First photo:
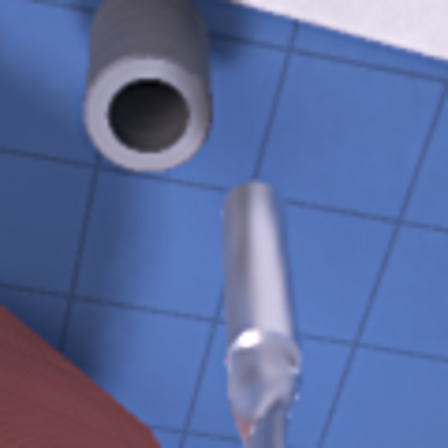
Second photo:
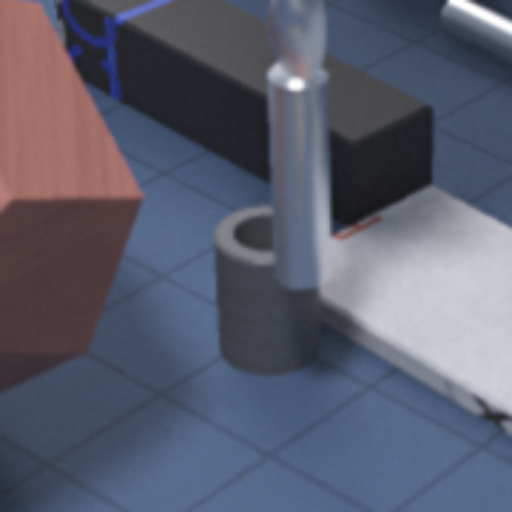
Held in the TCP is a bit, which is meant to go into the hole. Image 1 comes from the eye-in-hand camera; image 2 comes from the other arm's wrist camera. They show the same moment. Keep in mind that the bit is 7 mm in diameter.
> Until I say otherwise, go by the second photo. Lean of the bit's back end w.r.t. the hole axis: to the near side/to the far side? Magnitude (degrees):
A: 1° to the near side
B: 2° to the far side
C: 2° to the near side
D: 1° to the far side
B
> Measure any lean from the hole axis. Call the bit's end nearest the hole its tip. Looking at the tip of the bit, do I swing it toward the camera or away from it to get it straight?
Away
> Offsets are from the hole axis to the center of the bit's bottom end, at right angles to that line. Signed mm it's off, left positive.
-4.4 mm
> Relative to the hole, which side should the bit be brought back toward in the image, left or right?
Left
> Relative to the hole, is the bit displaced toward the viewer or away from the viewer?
Toward the viewer
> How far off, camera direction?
14.2 mm too close to the camera.
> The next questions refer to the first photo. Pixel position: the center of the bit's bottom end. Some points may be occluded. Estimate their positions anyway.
[253, 207]
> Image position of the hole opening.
[148, 116]
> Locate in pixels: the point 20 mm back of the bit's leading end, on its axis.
[260, 308]
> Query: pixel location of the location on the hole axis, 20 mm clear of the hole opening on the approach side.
[148, 214]
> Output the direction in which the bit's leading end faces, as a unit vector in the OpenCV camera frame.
[0.00, -0.64, 0.77]
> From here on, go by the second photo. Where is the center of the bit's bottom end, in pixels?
[302, 278]
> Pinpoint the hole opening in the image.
[266, 233]
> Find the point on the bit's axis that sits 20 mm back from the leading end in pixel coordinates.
[299, 141]
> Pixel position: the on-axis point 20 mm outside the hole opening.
[262, 101]
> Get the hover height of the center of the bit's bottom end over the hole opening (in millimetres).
2.4 mm
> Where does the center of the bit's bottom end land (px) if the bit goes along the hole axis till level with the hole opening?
[303, 294]
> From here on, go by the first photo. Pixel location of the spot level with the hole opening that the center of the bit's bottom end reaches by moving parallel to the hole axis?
[252, 196]
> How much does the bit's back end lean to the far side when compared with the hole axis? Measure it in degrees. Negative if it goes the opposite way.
-1
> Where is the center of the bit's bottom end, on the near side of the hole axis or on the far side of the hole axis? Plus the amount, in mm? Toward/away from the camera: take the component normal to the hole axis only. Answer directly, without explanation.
far side, 10.3 mm
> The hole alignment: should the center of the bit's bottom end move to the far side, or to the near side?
near side
